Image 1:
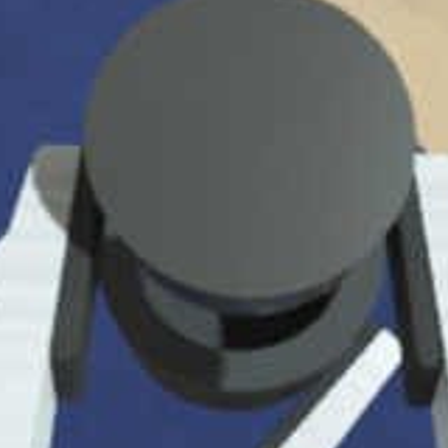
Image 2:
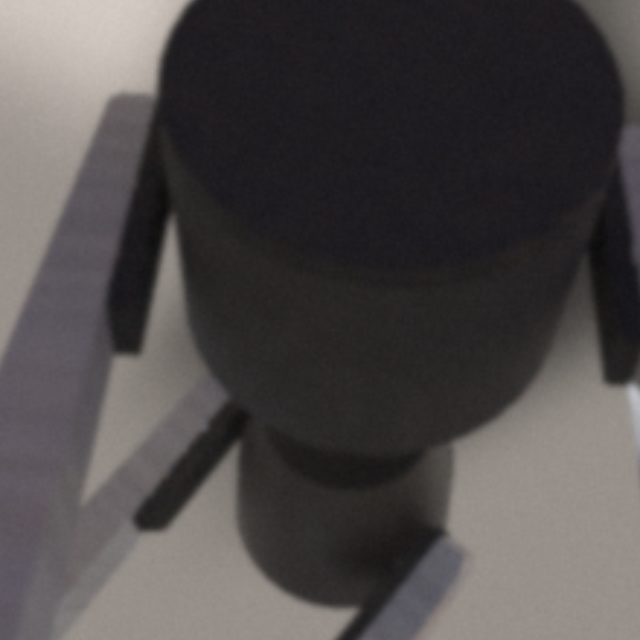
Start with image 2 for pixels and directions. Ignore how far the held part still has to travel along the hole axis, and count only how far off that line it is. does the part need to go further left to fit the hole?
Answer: no
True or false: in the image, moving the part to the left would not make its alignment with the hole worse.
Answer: False
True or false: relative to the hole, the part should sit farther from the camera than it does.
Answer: True
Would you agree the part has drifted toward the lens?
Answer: Yes
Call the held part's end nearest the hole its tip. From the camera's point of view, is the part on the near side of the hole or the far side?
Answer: The near side.
